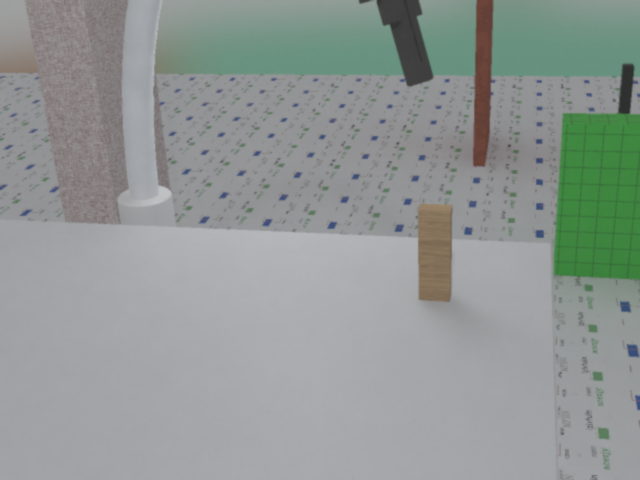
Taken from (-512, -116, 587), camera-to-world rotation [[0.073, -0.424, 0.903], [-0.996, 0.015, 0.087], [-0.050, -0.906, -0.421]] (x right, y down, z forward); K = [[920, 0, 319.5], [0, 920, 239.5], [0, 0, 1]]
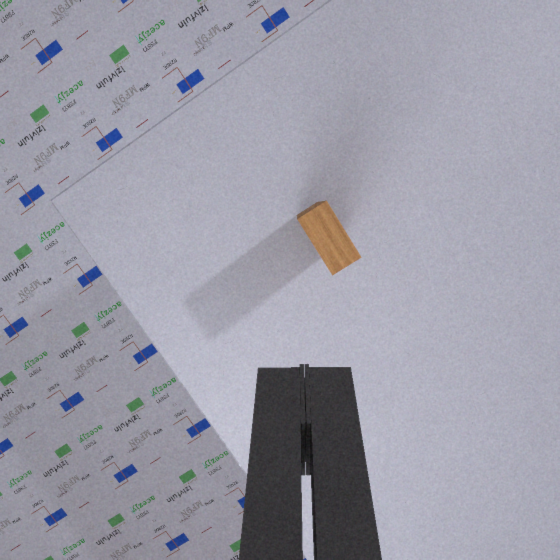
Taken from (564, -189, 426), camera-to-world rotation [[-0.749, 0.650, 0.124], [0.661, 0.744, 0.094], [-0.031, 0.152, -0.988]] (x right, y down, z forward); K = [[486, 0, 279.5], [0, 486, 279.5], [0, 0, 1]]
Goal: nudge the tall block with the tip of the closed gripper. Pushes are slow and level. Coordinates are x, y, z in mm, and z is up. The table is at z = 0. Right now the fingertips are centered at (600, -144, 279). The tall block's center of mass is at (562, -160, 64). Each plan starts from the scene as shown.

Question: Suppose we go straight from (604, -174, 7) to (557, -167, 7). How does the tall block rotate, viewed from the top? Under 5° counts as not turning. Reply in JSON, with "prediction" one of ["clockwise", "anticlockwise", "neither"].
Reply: {"prediction": "clockwise"}

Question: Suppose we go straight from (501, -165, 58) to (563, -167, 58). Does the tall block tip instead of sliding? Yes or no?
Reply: Yes

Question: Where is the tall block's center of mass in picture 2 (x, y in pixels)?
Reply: (323, 232)

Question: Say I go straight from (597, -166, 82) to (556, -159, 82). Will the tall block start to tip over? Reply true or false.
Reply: true

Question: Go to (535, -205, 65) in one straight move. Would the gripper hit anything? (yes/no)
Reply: yes

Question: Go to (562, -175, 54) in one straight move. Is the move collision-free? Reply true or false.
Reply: false
